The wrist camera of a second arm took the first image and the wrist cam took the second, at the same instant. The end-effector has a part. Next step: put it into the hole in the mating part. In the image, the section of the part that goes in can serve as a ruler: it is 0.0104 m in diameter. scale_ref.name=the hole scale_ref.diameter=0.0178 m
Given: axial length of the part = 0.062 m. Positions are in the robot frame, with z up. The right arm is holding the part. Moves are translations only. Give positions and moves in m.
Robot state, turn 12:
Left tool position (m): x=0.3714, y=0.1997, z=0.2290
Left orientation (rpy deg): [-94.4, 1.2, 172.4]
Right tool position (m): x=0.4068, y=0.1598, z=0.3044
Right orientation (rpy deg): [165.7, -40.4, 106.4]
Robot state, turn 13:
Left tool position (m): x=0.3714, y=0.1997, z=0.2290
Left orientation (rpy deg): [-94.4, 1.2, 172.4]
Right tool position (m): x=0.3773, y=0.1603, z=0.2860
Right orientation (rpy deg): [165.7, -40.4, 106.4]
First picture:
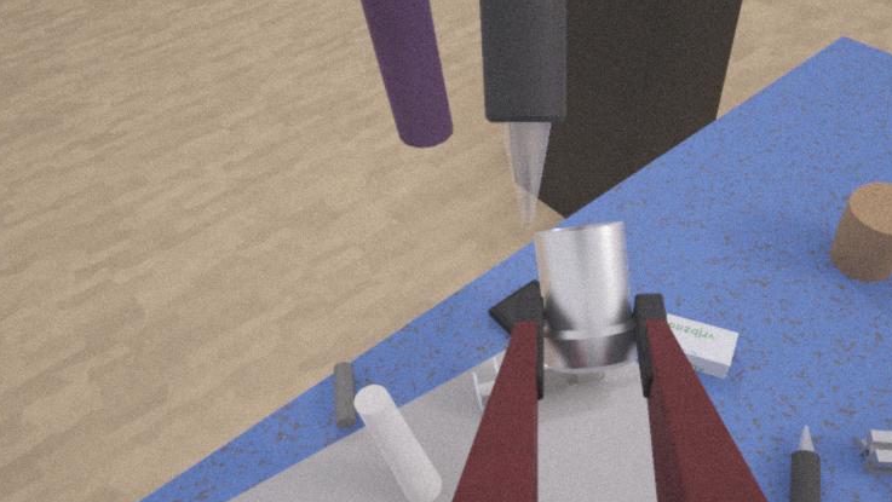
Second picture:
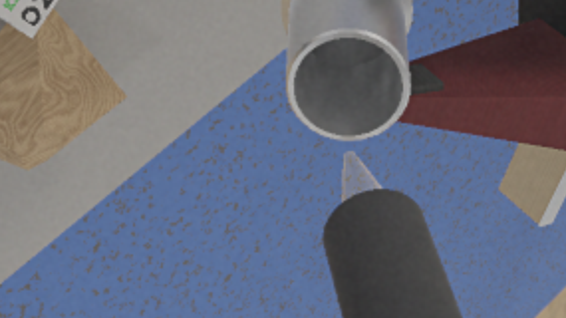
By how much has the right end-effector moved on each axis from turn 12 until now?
x=-0.0295, y=0.0005, z=-0.0184
